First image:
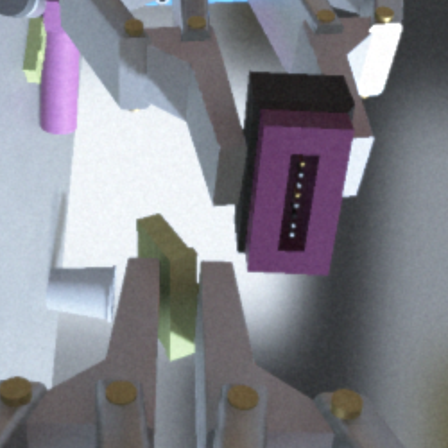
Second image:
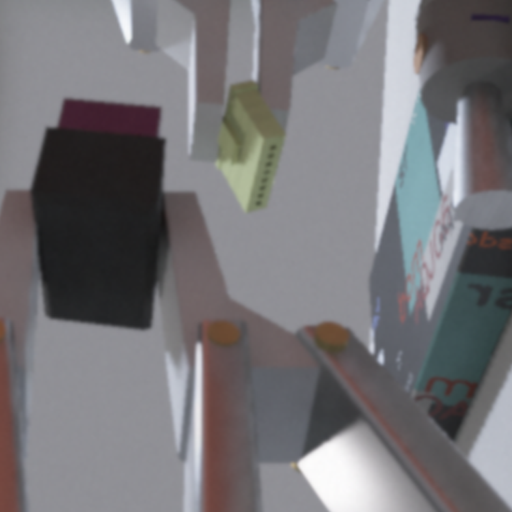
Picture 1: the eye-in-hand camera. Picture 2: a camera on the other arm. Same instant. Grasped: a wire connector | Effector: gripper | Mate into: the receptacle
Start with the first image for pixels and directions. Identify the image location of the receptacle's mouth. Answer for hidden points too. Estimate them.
(298, 204)
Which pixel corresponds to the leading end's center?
(148, 261)
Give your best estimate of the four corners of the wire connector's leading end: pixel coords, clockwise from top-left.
(135, 218), (159, 211), (159, 302), (138, 309)
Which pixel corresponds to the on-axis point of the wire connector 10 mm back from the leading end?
(169, 290)
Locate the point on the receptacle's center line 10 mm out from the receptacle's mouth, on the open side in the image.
(304, 232)
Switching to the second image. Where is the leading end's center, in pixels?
(265, 176)
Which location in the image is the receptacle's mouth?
(113, 166)
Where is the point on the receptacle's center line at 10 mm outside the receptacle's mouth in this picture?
(119, 128)
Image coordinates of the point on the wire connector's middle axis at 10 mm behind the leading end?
(244, 141)
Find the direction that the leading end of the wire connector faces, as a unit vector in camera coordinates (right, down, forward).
[0.31, 0.68, -0.67]
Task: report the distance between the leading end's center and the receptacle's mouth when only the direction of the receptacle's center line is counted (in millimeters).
9
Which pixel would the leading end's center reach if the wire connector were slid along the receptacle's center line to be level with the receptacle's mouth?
(265, 212)
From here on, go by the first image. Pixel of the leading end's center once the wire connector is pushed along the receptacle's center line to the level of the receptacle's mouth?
(149, 235)
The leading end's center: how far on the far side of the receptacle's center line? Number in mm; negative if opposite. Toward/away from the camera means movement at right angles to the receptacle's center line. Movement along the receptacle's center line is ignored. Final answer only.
5
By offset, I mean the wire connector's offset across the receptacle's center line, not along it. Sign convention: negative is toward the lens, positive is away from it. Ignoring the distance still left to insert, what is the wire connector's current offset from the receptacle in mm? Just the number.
5
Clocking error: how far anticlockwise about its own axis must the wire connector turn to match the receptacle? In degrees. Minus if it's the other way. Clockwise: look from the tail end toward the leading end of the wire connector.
-3
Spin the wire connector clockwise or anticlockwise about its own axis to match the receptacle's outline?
Clockwise
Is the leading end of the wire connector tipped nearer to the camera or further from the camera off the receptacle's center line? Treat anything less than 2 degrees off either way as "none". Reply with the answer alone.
Nearer
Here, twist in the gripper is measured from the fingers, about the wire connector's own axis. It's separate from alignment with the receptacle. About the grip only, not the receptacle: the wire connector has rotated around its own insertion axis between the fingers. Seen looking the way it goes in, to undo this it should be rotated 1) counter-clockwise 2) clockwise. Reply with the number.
2
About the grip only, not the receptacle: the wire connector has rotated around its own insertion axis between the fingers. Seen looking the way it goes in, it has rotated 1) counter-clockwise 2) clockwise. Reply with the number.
1
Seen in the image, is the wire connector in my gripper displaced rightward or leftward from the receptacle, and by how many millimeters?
Leftward, 31 mm
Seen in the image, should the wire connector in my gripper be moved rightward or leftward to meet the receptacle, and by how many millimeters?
Rightward, 31 mm
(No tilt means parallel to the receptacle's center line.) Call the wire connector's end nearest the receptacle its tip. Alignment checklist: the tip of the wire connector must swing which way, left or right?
right
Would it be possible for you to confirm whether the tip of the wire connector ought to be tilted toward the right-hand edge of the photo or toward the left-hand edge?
It ought to be tilted toward the right-hand edge.
